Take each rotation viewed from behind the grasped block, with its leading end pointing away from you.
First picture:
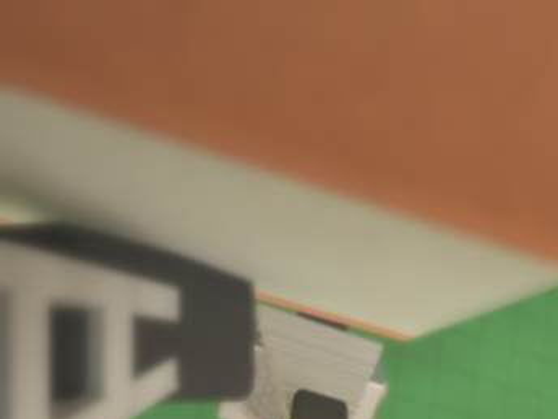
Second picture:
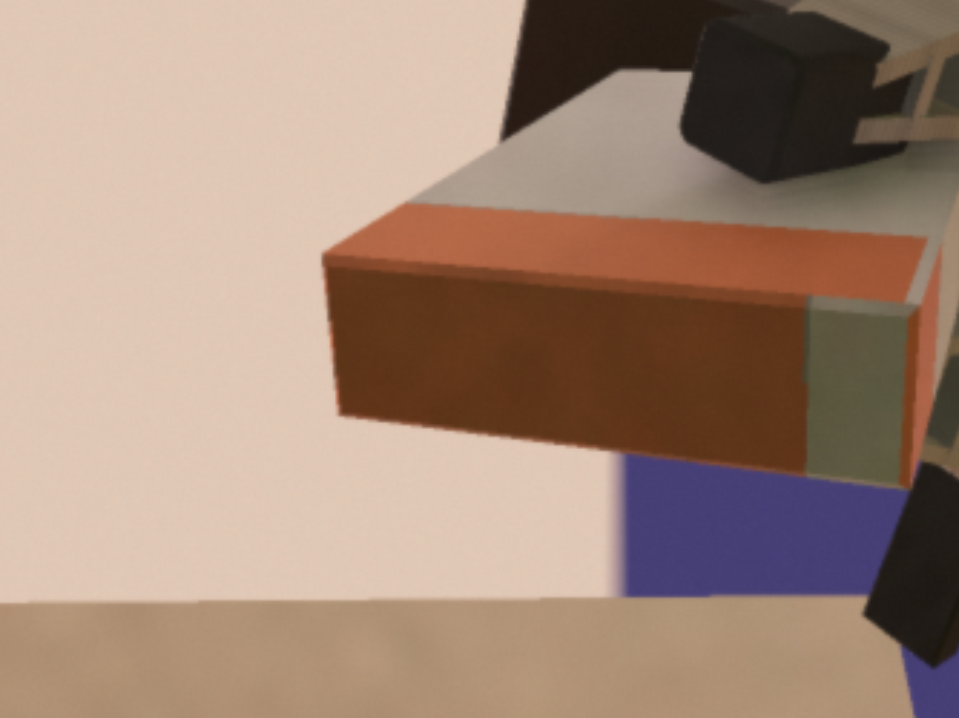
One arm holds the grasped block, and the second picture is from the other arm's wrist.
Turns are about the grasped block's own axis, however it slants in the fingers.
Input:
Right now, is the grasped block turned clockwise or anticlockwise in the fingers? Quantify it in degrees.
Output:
Clockwise, 15 deg
